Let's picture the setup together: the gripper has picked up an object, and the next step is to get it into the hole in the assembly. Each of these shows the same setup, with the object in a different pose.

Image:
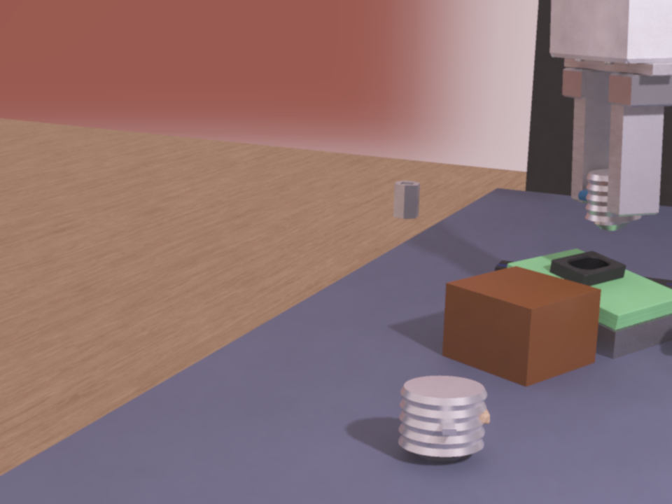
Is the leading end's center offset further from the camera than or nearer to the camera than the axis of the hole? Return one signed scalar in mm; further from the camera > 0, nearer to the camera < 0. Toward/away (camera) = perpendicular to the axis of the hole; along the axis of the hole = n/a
-6.6
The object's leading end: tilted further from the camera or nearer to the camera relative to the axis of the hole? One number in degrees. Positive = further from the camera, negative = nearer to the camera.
-6.2
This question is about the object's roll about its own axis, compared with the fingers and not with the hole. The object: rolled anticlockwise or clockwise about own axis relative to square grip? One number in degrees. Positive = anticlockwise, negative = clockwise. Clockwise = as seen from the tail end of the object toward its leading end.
29.7
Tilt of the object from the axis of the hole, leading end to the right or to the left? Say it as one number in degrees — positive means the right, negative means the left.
8.9

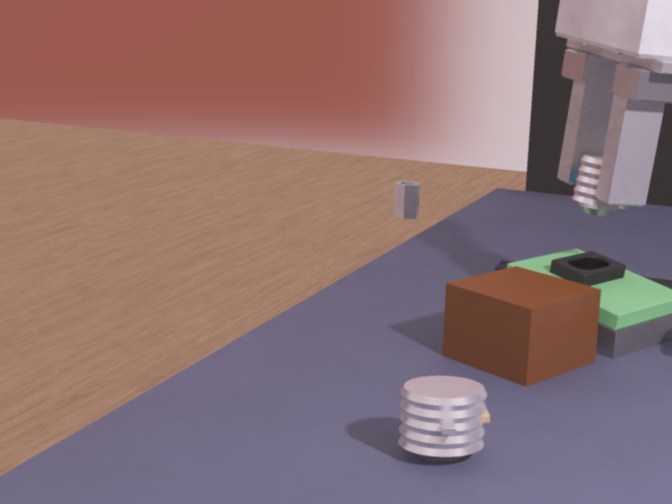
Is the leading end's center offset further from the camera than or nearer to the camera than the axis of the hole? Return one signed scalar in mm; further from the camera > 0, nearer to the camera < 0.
2.4
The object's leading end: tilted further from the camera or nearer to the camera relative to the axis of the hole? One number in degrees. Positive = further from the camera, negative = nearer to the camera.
-10.6
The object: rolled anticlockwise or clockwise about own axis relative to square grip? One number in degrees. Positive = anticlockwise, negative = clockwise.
21.0
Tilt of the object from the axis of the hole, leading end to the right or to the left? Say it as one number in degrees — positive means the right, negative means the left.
-1.7

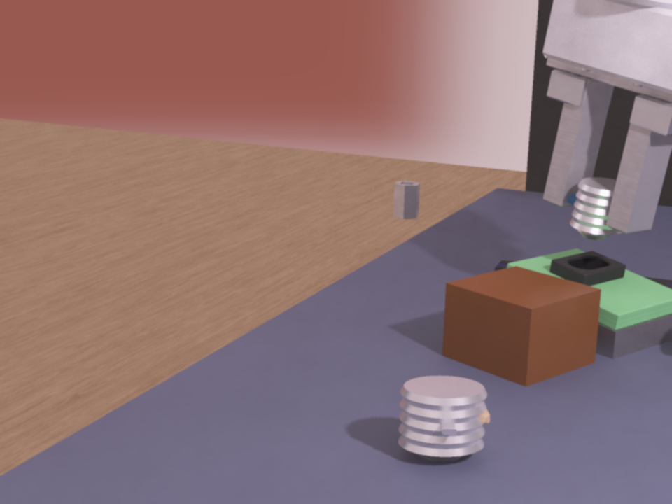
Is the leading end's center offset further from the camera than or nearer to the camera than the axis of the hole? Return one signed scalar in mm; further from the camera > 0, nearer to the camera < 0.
3.8
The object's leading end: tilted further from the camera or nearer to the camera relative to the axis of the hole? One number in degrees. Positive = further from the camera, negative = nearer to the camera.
-1.8
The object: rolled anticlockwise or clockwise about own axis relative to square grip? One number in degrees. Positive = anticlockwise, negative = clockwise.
0.0
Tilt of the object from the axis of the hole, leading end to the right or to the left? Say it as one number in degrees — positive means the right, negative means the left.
-1.7

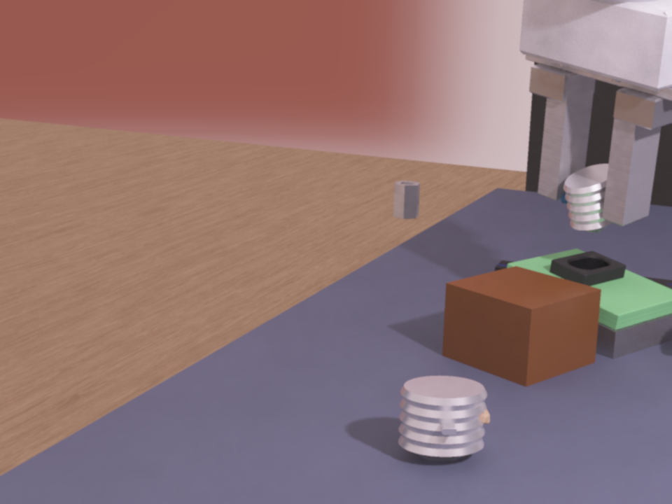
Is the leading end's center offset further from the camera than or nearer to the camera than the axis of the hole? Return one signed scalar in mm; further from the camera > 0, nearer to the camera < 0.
2.4
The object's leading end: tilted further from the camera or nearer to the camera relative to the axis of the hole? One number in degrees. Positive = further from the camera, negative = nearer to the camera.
9.1
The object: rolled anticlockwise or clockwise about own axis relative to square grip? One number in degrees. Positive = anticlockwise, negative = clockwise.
1.7
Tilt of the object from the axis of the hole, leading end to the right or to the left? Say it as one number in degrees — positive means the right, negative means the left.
18.9

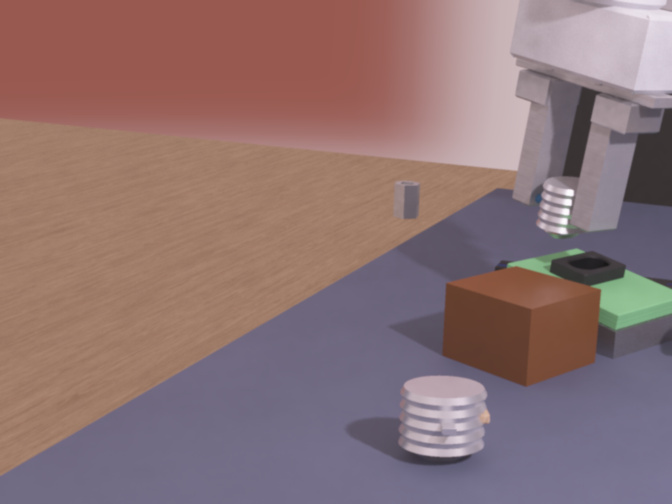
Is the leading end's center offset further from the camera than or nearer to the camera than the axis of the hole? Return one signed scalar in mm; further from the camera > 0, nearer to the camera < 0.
0.9
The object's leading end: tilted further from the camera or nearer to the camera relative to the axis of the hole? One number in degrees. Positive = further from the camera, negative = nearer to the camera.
-0.3
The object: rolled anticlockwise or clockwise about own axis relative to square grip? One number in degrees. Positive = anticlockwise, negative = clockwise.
0.0
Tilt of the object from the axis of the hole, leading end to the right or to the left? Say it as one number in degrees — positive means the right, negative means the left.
-0.1

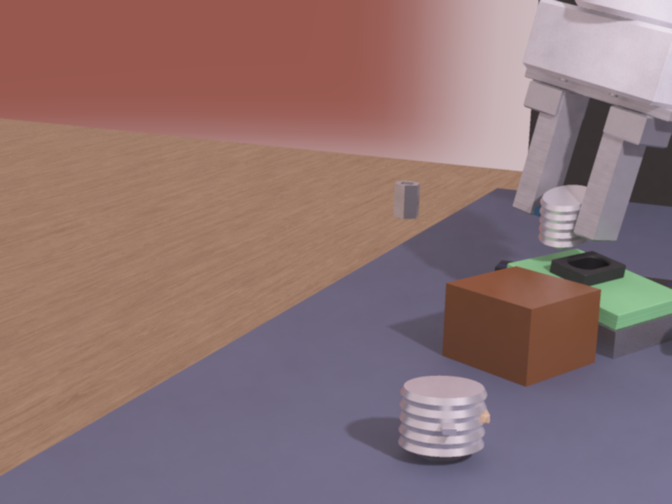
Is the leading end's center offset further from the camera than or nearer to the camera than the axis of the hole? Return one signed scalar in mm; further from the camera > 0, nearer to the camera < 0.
10.9
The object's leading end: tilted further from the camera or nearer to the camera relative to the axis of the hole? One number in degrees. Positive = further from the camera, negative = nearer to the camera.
8.4
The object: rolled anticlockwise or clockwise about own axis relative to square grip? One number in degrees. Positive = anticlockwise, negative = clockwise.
0.2
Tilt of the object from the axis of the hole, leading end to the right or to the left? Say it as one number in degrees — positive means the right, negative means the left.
6.4

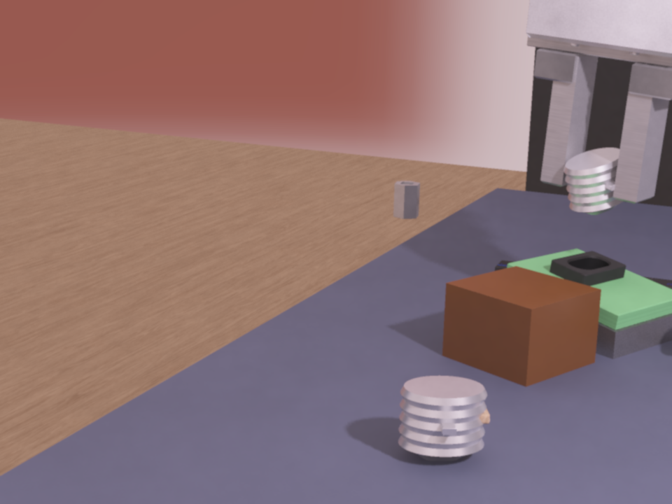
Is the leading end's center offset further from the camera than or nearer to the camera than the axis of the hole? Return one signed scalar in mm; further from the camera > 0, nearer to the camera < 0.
6.7
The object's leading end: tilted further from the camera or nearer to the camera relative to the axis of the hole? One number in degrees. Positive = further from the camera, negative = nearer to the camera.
9.6
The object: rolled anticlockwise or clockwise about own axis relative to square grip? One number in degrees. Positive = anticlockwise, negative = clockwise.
-29.1
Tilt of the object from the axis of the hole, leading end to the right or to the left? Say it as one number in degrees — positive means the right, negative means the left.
17.8
